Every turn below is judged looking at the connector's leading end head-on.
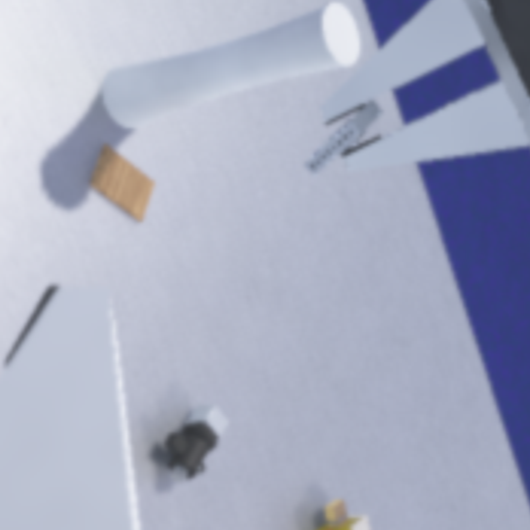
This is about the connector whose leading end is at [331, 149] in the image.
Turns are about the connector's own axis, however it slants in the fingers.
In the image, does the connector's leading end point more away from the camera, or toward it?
Toward
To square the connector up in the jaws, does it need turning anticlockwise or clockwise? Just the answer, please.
Clockwise
